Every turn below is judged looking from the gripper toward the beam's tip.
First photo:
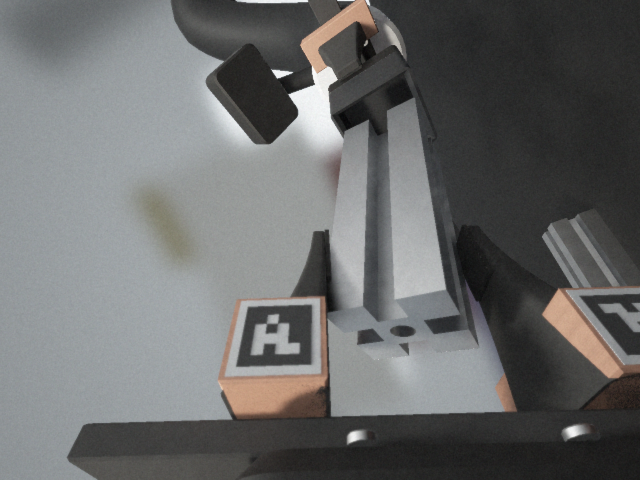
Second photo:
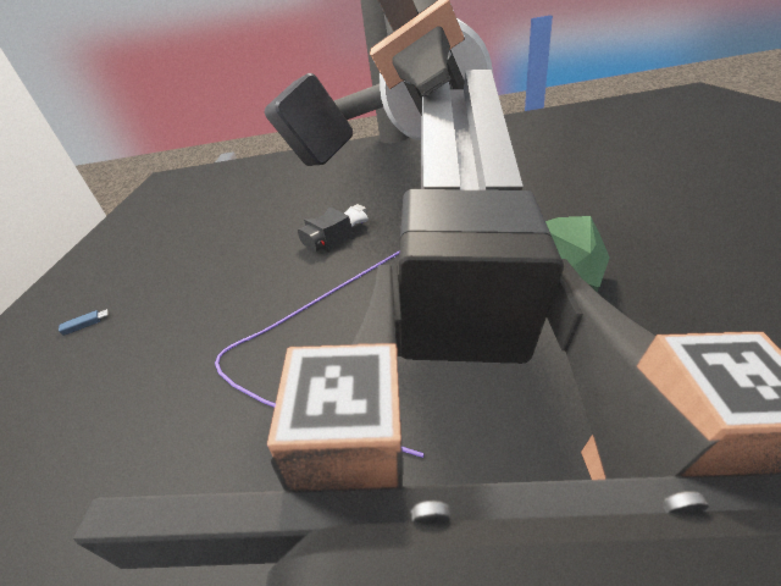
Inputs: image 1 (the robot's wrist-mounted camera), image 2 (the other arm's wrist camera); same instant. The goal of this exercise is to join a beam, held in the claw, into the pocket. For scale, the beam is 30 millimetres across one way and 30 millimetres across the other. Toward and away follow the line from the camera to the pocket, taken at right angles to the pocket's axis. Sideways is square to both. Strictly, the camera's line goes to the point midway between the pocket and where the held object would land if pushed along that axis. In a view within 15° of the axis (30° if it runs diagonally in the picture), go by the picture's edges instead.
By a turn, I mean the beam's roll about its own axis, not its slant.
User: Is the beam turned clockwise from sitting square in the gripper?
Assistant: No
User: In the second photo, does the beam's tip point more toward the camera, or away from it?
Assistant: Toward
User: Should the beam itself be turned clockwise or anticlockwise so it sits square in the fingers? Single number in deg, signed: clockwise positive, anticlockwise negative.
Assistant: 30
